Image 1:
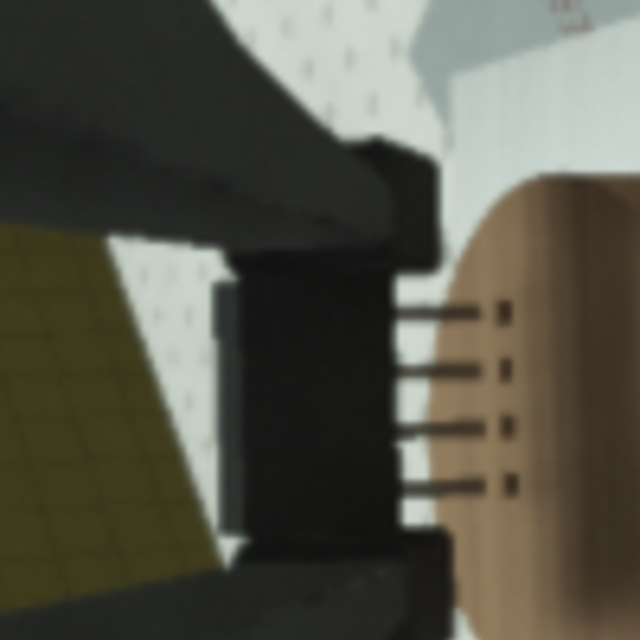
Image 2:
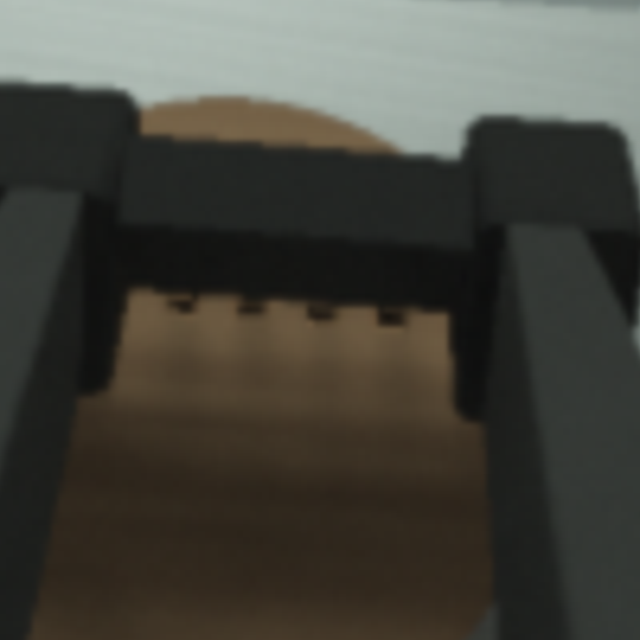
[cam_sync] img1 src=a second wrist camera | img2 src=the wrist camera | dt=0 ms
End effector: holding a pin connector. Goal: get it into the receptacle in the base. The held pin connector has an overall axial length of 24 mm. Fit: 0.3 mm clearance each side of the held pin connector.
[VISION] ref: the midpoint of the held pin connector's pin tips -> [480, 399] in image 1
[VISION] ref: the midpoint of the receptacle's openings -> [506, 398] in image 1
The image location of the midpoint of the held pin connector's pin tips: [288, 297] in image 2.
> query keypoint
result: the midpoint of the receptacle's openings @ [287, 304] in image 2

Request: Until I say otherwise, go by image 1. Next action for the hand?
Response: It's lined up and straight, so guide it straight in.
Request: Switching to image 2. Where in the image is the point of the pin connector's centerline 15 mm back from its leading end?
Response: [293, 234]
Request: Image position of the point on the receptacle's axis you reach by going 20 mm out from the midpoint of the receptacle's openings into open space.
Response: [293, 220]
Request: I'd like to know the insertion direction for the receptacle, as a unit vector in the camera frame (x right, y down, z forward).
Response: [-0.02, 0.33, 0.94]
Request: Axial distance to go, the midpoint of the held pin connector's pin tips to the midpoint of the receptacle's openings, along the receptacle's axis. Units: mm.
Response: 3 mm
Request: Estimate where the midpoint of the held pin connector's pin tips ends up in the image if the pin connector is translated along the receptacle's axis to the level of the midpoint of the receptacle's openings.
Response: [287, 307]
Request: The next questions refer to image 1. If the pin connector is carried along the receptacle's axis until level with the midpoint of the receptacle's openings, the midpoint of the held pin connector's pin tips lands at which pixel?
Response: [507, 398]
